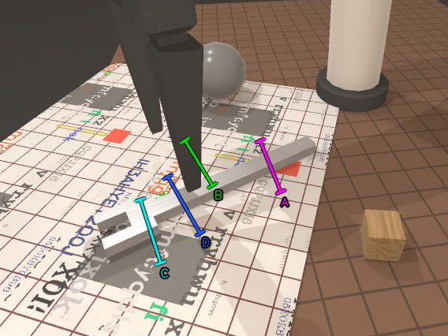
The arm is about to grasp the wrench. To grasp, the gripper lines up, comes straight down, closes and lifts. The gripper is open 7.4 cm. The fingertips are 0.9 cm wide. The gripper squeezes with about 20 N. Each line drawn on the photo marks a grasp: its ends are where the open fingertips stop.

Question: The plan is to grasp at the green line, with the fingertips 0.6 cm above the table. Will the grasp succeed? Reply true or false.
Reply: false
